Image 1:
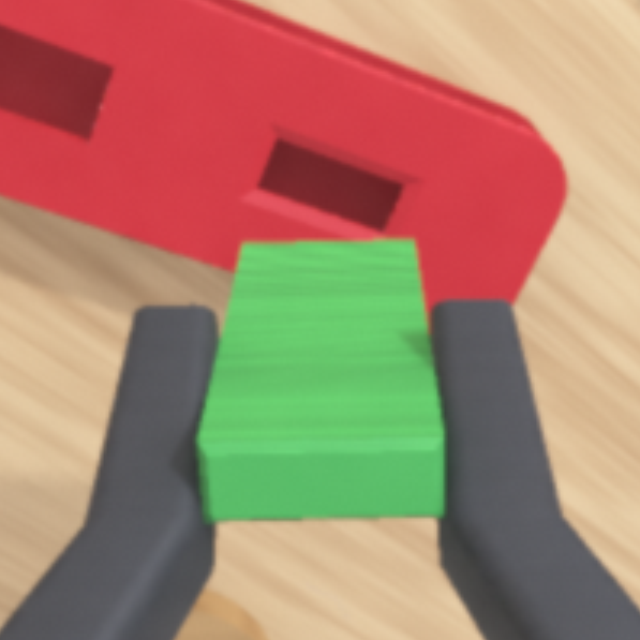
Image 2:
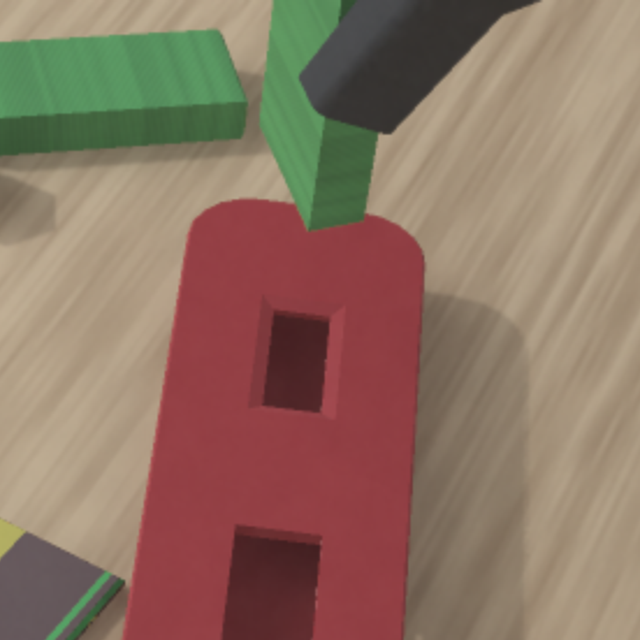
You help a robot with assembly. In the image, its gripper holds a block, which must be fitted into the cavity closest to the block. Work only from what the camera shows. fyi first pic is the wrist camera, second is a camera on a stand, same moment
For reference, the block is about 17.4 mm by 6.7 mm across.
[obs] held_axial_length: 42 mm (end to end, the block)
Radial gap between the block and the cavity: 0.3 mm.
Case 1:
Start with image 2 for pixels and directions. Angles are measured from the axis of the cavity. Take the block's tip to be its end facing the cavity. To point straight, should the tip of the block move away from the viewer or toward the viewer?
toward

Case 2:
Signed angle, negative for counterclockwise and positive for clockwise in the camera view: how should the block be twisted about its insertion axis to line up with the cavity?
24°

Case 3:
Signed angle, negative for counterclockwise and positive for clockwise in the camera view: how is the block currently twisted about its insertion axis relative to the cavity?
-24°

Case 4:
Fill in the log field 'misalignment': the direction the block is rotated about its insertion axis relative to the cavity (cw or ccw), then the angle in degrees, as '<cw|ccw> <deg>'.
ccw 24

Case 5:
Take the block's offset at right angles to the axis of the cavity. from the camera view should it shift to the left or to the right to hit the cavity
to the right

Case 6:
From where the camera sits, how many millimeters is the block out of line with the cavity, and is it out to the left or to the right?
2 mm, to the left

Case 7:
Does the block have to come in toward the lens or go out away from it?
out
